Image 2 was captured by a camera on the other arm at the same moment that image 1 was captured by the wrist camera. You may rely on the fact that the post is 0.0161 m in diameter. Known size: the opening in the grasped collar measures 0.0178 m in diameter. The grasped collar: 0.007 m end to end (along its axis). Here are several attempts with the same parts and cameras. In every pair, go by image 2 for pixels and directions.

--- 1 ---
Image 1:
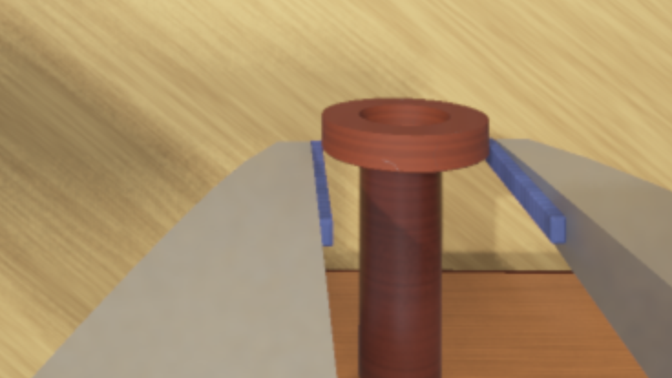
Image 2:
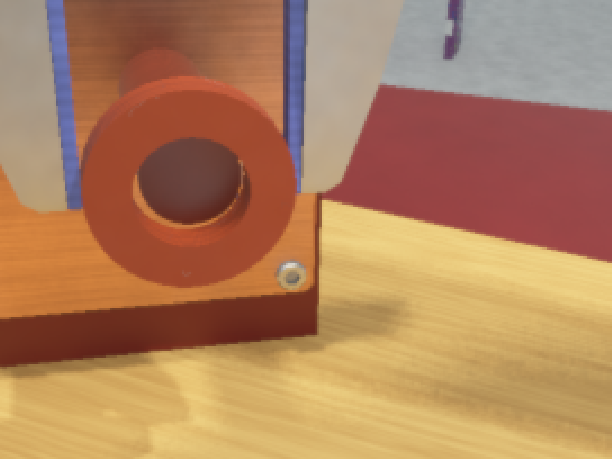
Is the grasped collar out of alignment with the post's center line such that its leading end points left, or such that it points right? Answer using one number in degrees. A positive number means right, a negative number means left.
0
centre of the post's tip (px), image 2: [190, 177]
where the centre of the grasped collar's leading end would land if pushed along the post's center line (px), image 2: [186, 176]

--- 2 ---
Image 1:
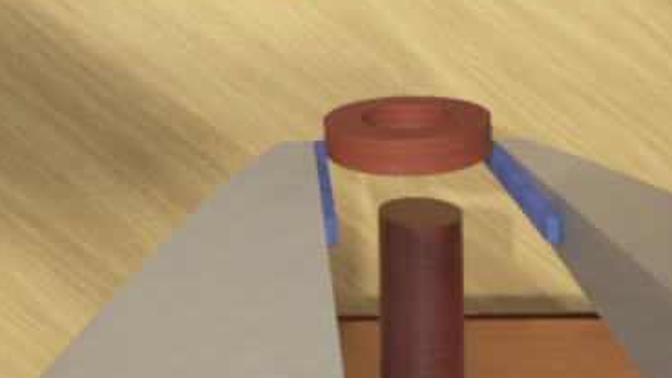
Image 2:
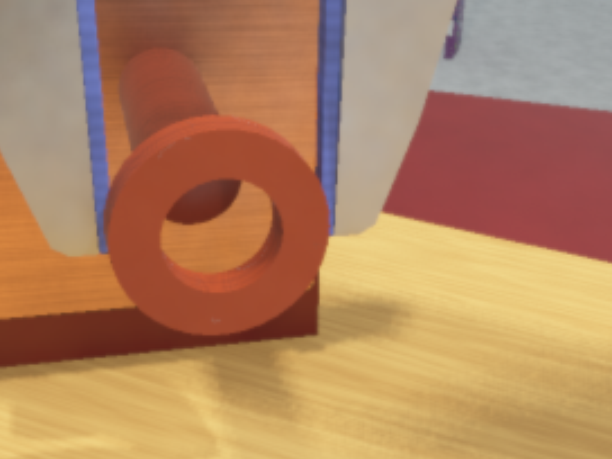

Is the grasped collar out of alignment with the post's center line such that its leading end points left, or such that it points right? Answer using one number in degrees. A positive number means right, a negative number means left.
-3
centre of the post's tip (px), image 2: [190, 177]
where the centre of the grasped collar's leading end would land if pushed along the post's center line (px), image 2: [203, 189]
